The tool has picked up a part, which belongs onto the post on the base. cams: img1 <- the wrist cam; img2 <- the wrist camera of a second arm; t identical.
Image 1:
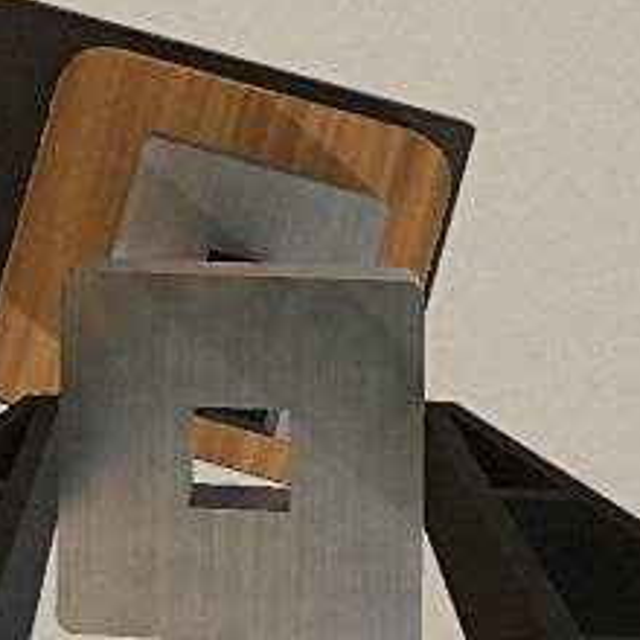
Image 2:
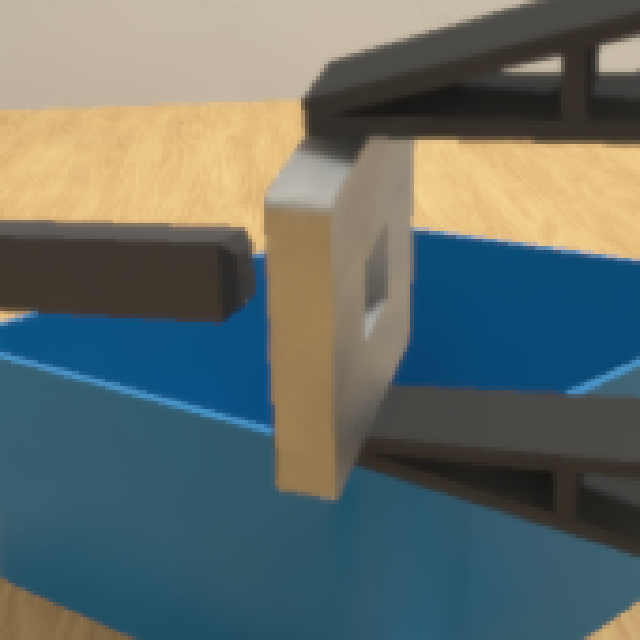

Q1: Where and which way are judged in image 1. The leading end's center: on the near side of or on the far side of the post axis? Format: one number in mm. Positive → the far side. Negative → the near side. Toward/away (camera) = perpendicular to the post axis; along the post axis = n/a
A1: 2.0
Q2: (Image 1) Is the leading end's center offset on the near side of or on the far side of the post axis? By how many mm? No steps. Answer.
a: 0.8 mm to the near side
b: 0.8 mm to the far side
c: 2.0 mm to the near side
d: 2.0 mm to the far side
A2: d
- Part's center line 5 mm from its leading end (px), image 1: (239,454)
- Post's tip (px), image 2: (246,274)
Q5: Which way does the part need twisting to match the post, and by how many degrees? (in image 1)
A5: Clockwise, 15°
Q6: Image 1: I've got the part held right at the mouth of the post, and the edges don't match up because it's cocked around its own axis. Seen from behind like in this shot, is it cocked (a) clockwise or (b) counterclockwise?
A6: b
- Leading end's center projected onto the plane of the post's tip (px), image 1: (239,413)
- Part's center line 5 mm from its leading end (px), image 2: (364,279)
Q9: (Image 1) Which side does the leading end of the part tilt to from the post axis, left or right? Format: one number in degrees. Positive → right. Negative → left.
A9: 4
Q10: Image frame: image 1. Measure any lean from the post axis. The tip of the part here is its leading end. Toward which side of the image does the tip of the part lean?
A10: Right
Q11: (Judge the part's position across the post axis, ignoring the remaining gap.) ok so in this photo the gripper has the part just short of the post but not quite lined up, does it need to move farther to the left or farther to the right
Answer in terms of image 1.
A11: farther to the right
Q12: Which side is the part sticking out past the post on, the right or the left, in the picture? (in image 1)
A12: left
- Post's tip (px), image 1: (245,392)
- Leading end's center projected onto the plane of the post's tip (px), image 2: (253,270)
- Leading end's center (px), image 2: (317,273)
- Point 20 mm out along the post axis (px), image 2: (439,283)
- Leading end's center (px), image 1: (241,436)
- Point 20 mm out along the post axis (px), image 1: (254,464)
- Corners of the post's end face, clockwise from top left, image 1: (227,359), (278,374), (264,424), (213,410)
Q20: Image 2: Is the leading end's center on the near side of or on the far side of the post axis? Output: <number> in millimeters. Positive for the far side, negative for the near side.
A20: 2.1
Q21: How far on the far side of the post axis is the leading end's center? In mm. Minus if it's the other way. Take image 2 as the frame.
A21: 2.1
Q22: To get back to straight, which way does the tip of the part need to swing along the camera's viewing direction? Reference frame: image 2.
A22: Away from the camera
